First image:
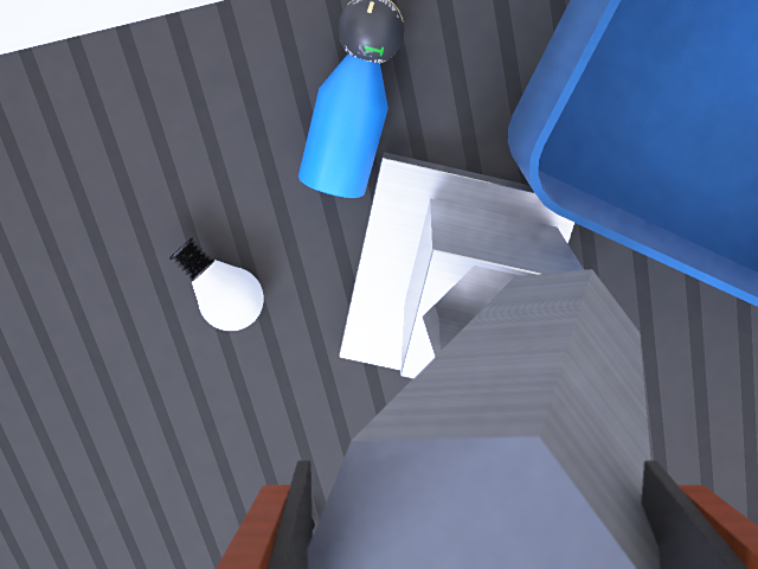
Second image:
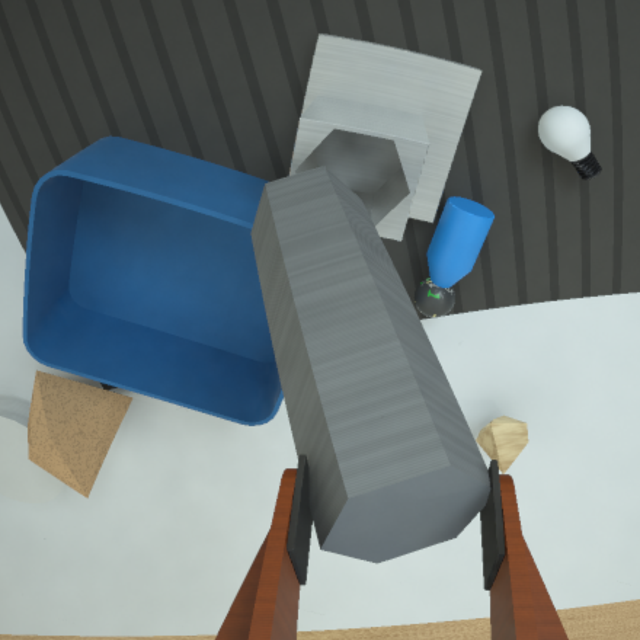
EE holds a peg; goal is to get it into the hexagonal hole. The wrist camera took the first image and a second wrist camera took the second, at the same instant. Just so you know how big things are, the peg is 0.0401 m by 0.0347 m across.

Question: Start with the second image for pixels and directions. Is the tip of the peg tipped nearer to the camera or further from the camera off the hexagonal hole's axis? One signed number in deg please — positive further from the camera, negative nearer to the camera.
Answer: -7

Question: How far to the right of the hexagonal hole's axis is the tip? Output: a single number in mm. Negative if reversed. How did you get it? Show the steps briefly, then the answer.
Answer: Tip at (306, 215), hexagonal hole at (352, 181)
Gap along the axis ≈ 17.9 mm
Pushed straight in, it lands at (311, 199)
Its miss has a component of 34.4 px to the left
Scale that way ≈ 2.68 px/mm
Offset = 34.4 / 2.68 = 12.8 mm
Answer: -12.8

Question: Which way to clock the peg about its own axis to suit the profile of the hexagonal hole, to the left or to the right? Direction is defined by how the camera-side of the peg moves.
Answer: right

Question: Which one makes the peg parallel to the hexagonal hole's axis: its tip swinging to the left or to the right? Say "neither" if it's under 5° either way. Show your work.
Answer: Tip at (306, 215)
50 mm back along its center line: (335, 302)
If it were straight, that would be at (284, 278)
The difference has a component of 55.2 px to the right
At about 3.55 px/mm, that's 55.2 / 3.55 = 15.5 mm
Its rear end leans asin(15.5 / 50) = 18° that way, so its tip points to the left
Answer: right

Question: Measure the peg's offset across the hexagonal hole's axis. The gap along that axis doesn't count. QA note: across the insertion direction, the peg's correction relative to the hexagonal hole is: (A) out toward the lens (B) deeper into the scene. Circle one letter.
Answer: A

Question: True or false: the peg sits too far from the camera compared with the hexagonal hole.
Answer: True
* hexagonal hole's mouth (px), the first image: (494, 332)
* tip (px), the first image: (559, 337)
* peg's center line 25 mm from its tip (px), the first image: (550, 361)
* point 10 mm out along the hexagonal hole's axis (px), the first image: (497, 347)
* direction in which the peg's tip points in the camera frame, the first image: [0.31, -0.16, 0.94]
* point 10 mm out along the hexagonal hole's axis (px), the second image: (351, 188)
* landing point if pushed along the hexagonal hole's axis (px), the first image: (548, 311)

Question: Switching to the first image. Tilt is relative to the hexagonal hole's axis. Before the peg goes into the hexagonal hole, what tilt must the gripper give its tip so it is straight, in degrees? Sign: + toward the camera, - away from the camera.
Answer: +16°

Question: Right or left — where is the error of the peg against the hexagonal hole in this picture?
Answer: Right

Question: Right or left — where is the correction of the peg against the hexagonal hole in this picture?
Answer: Left
